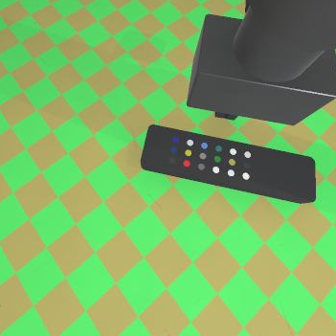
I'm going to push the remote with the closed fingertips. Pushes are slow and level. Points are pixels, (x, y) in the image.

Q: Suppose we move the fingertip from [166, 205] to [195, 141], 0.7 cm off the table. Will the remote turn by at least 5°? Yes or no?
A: Yes
